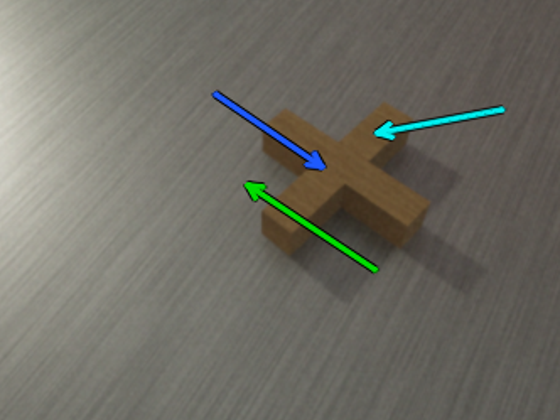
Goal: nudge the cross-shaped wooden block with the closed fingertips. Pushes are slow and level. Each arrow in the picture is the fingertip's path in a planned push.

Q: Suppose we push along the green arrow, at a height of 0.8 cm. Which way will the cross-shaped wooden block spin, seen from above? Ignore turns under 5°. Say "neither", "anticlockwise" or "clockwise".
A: clockwise
